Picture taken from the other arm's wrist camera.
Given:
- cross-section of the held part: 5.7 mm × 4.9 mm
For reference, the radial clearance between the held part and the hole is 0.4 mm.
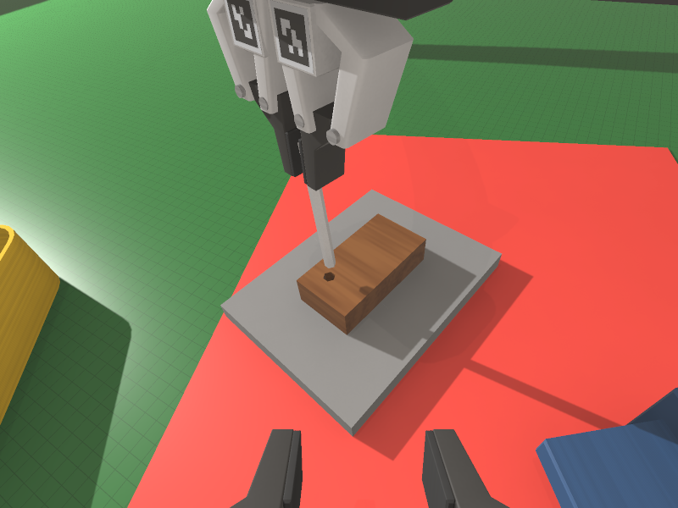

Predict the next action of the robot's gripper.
Swing the held part's rear end 2 degrees to the right, pivoting on its tip. Roll it 3 degrees anticlockwise, as seen from its rear end. Shift the held part 1 mm to the left and 1 mm away from the viewer. Then guide it straight in.
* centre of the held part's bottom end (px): (330, 264)
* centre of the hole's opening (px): (329, 276)
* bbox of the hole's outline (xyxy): [323, 272, 335, 281]
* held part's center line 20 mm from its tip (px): (324, 237)
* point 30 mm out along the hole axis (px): (322, 235)
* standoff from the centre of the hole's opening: 10 mm
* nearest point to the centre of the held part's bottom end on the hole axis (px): (327, 263)
